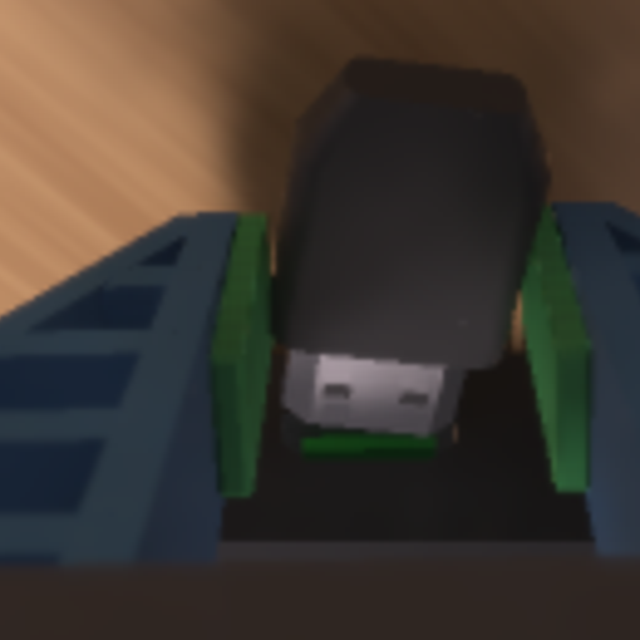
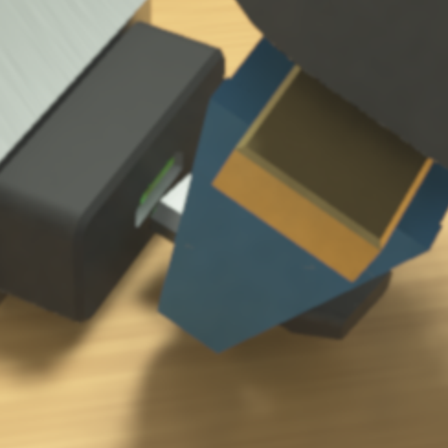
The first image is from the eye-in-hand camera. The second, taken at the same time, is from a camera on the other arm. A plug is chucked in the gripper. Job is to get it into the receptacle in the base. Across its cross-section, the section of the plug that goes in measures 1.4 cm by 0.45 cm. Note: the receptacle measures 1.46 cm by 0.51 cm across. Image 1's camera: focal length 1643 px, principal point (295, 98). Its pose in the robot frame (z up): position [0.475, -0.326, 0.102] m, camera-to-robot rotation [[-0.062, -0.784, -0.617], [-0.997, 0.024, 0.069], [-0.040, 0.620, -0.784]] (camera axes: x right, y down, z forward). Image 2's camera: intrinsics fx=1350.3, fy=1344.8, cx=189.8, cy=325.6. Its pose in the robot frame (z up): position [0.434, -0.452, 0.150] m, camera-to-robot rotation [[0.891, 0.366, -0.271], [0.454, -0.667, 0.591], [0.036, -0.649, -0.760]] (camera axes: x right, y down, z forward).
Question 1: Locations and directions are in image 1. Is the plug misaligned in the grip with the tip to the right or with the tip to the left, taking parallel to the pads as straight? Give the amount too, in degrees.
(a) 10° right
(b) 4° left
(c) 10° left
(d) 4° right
c

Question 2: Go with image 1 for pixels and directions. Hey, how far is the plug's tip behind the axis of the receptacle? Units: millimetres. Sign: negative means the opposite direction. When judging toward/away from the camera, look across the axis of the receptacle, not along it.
0.0

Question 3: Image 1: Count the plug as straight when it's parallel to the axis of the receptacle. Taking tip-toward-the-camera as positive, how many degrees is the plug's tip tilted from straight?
3 degrees

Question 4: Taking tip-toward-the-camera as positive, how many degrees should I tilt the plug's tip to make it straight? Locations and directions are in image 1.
-3 degrees

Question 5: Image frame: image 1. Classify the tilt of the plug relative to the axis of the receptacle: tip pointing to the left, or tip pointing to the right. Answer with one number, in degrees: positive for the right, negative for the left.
-11

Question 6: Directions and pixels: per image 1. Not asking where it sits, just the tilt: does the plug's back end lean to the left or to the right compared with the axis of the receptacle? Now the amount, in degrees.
right, 11°
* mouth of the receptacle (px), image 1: (368, 436)
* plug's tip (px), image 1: (367, 411)
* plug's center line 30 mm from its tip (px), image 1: (429, 117)
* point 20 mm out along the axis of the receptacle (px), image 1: (359, 262)
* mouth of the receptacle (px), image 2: (160, 184)
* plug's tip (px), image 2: (179, 192)
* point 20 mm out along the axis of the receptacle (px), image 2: (284, 231)
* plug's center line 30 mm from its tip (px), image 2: (349, 295)
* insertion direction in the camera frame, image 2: [-0.89, -0.37, 0.27]
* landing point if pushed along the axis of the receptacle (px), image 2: (160, 184)
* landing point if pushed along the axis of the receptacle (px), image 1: (368, 436)
